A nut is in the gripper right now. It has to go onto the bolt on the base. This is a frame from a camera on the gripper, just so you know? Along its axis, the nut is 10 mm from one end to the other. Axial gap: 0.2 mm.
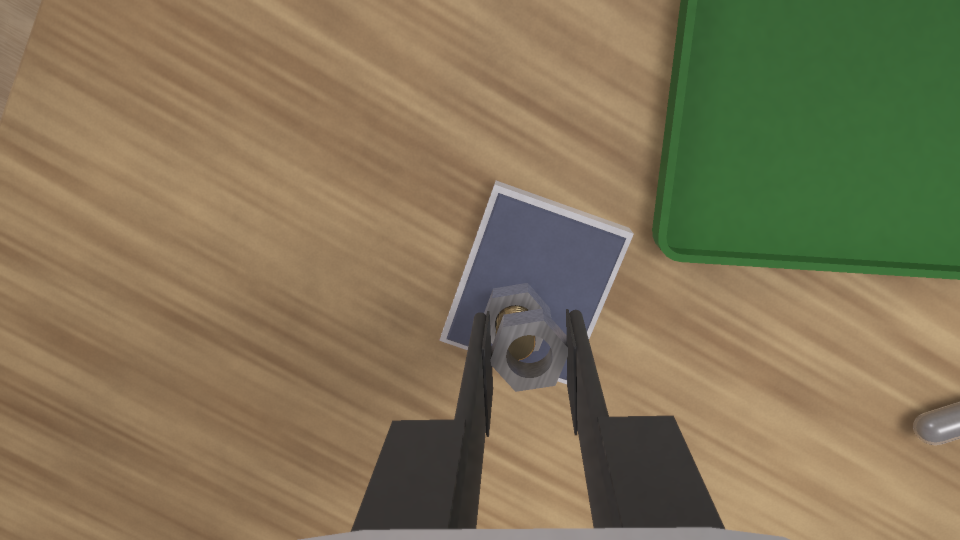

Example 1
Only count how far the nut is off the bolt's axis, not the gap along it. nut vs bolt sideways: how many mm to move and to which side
3.9 mm, left
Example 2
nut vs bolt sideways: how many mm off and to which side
3.9 mm, right
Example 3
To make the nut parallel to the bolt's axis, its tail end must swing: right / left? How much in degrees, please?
0 deg
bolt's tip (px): (515, 342)
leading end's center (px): (528, 342)
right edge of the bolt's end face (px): (535, 342)
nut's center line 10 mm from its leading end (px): (529, 356)
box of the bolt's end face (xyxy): [495, 323, 535, 361]
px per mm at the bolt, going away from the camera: 3.3
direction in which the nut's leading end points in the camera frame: [0.05, -0.27, 0.96]
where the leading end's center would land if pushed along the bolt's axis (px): (528, 342)
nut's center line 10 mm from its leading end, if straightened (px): (529, 356)
